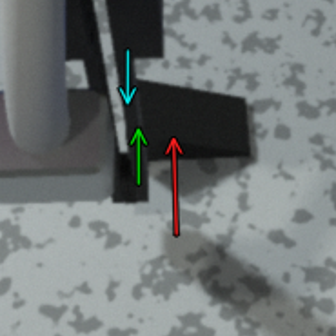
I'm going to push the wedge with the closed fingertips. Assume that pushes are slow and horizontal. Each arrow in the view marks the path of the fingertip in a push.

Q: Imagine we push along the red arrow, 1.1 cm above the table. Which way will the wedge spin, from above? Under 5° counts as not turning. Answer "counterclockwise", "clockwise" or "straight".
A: straight
